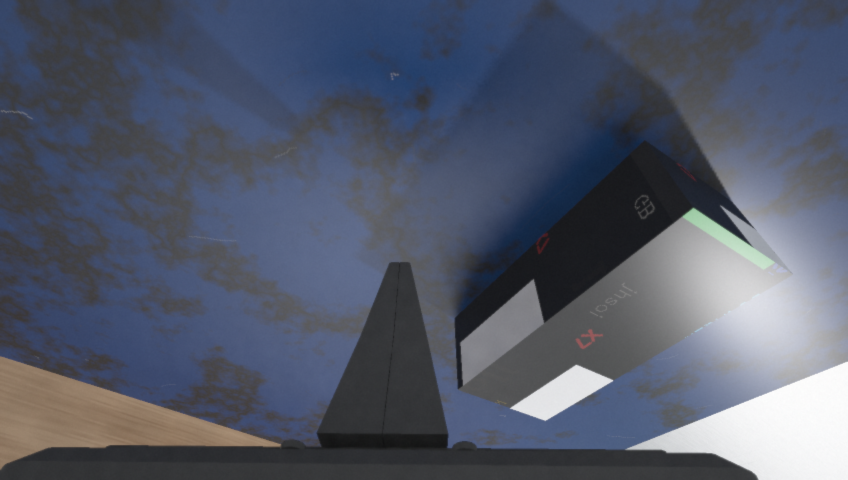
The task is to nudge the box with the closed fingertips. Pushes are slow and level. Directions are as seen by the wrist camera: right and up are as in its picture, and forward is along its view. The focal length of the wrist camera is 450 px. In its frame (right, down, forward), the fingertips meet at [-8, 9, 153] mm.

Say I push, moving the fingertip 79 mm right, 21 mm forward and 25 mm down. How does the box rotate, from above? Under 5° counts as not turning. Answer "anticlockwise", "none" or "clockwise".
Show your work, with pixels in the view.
The push goes from [400, 265] to [606, 327].
In the view, it goes mostly right.
The center of mass is at [587, 301]. Projected to the push's height, it's at [595, 324].
The push's line passes through the center of mass.
Pushing right, through the center of mass, slides it with almost no turn.
Answer: none

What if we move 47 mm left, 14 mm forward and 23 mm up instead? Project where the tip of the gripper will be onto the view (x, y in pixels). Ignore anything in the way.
[275, 201]

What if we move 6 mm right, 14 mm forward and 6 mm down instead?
[417, 278]

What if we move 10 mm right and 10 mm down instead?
[428, 296]

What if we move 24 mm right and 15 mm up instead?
[470, 222]

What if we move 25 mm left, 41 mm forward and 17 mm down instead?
[346, 300]
